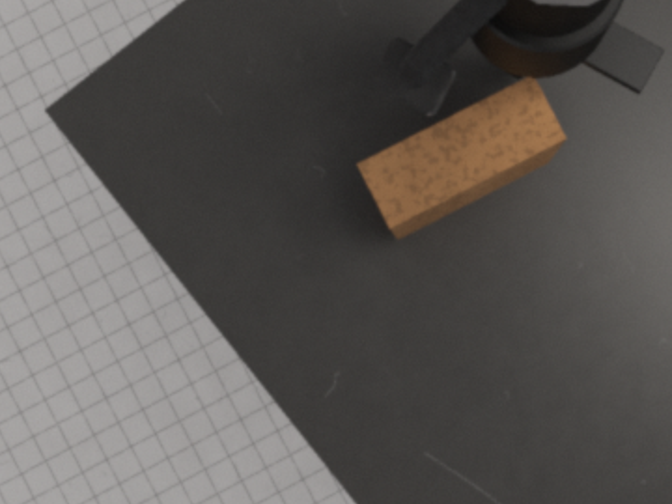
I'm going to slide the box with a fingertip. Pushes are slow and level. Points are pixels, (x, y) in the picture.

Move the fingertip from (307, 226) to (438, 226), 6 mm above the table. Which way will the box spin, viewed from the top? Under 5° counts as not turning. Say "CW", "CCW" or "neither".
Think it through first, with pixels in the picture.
In the picture, it goes mostly right.
The center of mass is at (460, 163). Projected to the push's height, it's at (459, 172).
The push's line passes below the center of mass.
Pushing right, below the center of mass, turns it counterclockwise.
Answer: CCW
